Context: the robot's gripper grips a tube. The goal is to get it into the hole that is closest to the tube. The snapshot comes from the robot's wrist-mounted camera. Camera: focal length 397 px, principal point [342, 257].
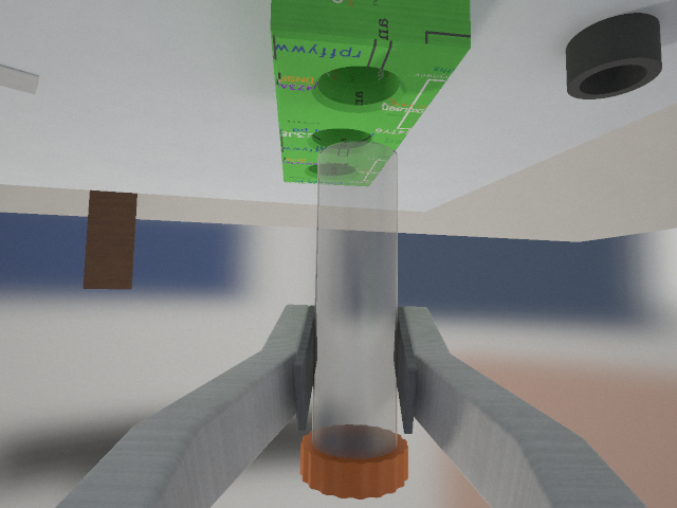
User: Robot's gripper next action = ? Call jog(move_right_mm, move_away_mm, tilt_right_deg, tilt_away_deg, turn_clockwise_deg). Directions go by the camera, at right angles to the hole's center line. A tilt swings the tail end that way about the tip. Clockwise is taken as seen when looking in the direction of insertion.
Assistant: jog(-0.1, -0.1, 0, 1, 0)
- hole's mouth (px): [358, 92]
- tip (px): [358, 154]
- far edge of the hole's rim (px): [358, 110]
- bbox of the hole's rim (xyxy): [317, 69, 398, 110]
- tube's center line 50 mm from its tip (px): [355, 311]
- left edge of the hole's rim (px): [317, 92]
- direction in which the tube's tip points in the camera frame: [0.02, -1.00, 0.09]
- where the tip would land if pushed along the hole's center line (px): [358, 92]
